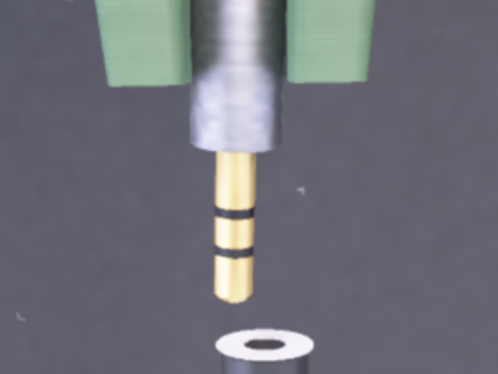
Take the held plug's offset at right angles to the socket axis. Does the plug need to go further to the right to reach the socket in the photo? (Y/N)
Y
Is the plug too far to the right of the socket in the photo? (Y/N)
N
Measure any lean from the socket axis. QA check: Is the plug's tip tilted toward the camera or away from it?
The tip is tilted 4° away from the camera.
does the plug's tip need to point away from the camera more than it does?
no
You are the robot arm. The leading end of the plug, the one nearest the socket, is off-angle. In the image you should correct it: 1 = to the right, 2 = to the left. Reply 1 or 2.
1
